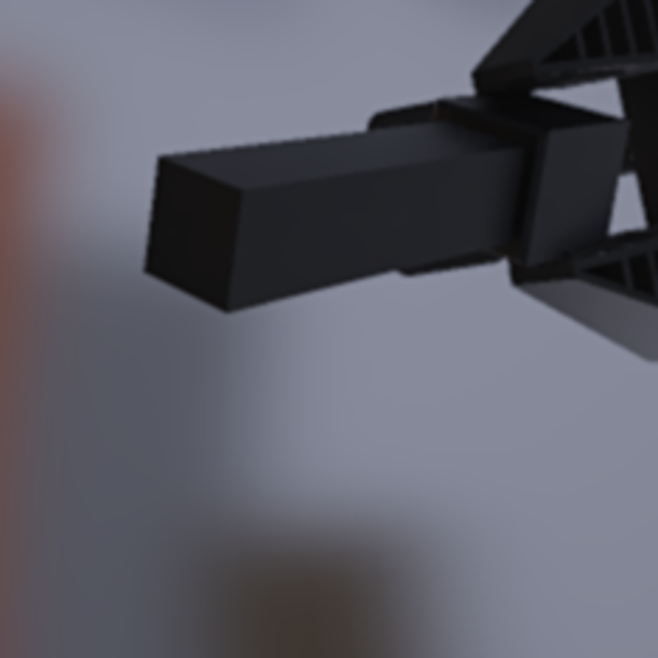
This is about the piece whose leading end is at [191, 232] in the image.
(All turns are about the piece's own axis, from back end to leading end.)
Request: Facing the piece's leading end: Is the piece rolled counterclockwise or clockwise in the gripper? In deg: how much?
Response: 24° clockwise
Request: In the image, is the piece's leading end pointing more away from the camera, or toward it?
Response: Toward
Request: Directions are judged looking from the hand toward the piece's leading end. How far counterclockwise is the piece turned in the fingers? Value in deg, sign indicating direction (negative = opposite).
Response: 24
